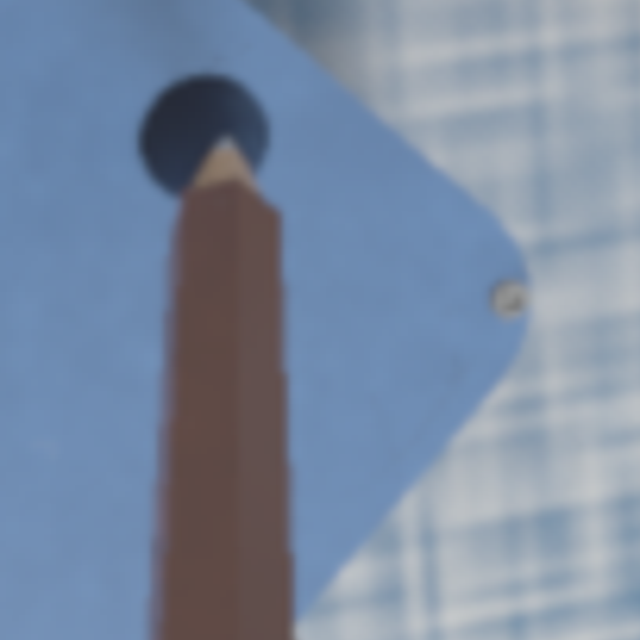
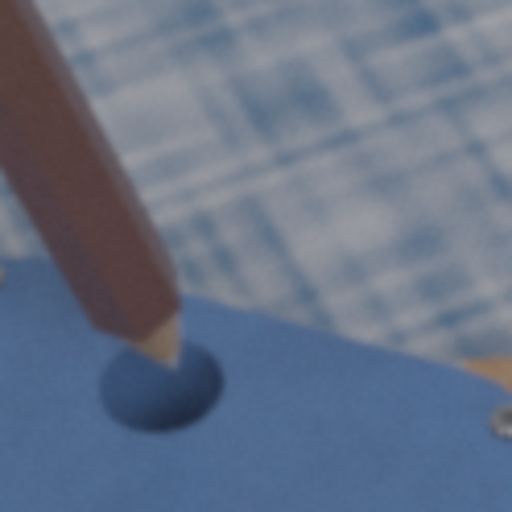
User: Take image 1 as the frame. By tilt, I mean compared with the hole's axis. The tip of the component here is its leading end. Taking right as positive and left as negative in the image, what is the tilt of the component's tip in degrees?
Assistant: 14°

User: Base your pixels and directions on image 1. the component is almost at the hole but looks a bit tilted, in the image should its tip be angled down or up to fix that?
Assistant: its tip should be angled down.

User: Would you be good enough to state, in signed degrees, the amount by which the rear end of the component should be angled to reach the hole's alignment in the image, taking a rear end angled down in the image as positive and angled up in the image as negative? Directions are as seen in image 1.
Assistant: -14°

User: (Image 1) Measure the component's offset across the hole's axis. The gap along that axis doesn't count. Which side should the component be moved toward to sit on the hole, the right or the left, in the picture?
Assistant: left
